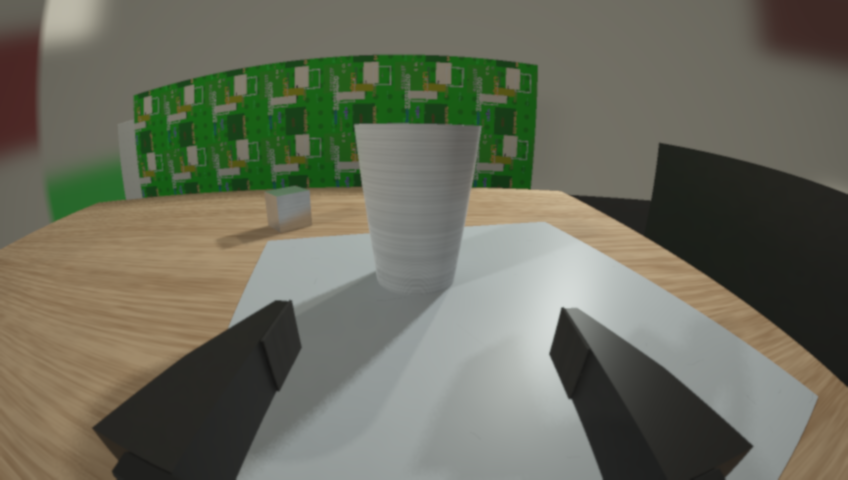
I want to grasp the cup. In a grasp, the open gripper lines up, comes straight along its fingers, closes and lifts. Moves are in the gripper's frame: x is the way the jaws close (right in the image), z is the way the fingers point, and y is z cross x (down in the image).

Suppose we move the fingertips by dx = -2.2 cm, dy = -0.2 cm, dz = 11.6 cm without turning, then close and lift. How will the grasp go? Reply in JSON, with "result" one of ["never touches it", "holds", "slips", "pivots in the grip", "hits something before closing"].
{"result": "hits something before closing"}

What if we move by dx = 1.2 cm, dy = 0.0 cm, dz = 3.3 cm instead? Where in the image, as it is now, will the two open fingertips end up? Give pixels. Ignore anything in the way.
(358, 276) and (555, 279)

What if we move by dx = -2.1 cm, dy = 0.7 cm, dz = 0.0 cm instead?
(244, 335) and (483, 352)
